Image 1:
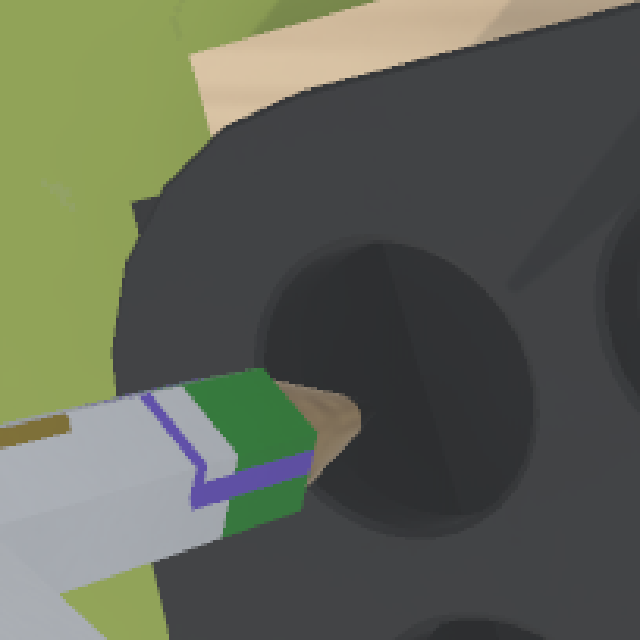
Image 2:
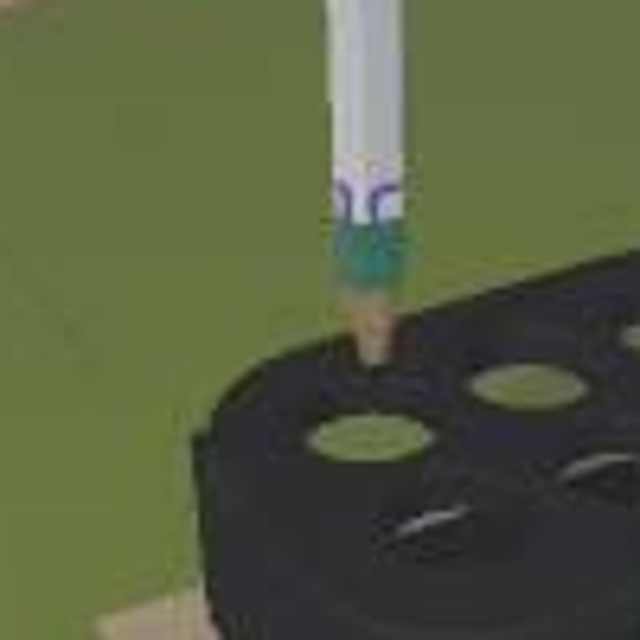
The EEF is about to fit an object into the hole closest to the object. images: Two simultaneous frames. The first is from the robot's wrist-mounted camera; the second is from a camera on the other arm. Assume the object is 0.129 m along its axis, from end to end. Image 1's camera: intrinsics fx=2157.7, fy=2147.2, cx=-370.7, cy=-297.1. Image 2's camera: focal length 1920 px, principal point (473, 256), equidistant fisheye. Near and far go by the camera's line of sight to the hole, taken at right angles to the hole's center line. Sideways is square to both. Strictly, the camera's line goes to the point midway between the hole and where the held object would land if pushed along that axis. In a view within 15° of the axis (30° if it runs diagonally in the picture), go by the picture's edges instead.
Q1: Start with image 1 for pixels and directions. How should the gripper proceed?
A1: It's lined up and straight, so push it straight in.
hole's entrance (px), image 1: (389, 384)
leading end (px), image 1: (368, 409)
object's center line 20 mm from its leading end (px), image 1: (183, 461)
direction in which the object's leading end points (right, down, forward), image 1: [0.68, 0.11, 0.72]
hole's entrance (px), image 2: (368, 416)
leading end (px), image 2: (375, 386)
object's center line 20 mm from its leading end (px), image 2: (370, 220)
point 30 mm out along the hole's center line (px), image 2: (360, 167)
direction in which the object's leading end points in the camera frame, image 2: [0.00, 0.86, 0.50]
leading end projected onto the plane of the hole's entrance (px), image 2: (376, 419)
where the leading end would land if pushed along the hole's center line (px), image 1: (402, 399)

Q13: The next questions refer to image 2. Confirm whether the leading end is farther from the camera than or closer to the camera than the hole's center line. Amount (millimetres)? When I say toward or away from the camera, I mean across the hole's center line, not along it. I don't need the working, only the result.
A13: 0.6 mm closer
